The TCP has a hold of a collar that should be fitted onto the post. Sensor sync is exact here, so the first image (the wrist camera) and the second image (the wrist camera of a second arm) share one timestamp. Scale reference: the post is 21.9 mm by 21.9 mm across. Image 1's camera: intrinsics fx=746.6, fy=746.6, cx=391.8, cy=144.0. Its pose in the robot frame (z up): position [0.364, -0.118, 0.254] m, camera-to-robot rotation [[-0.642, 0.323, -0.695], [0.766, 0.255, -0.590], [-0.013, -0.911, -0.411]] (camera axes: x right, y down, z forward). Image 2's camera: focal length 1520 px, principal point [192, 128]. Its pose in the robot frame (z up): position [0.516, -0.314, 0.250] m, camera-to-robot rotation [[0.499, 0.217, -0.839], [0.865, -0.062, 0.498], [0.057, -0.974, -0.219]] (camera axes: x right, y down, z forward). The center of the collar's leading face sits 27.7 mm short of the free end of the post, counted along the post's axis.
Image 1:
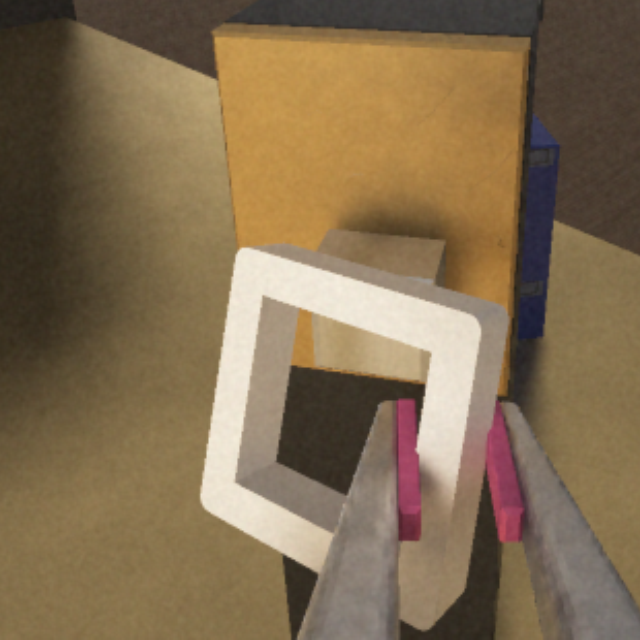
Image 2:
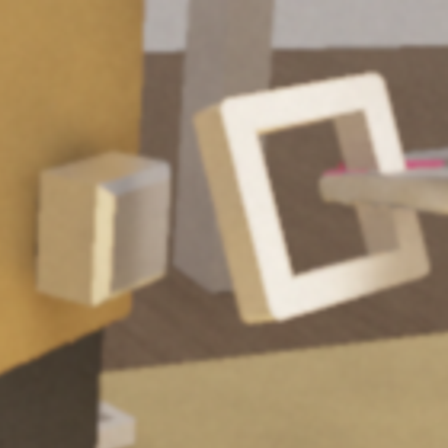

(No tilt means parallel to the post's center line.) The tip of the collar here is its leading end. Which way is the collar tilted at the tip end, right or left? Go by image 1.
Right
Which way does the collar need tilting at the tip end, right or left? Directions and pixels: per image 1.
Left
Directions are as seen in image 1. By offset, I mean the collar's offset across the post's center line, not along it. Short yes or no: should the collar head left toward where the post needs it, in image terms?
Yes
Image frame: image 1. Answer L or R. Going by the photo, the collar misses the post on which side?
R
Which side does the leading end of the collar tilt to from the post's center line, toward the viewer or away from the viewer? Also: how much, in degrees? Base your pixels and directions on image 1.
18 degrees away
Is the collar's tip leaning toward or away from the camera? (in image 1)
It's leaning away from the camera.
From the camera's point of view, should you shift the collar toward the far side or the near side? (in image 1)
The far side
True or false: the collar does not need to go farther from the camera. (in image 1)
False
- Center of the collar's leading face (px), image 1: [363, 404]
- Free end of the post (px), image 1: [369, 332]
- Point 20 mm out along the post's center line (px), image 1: [336, 417]
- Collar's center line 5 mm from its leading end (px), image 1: [341, 414]
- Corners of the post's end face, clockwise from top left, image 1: [316, 282], [420, 295], [420, 380], [321, 366]
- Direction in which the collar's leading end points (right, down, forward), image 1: [0.51, 0.04, 0.86]
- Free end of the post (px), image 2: [140, 235]
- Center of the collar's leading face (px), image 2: [298, 198]
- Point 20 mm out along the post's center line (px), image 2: [236, 258]
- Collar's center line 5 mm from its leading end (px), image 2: [316, 194]
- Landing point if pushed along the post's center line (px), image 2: [163, 170]
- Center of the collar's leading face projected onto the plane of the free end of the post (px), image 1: [405, 284]
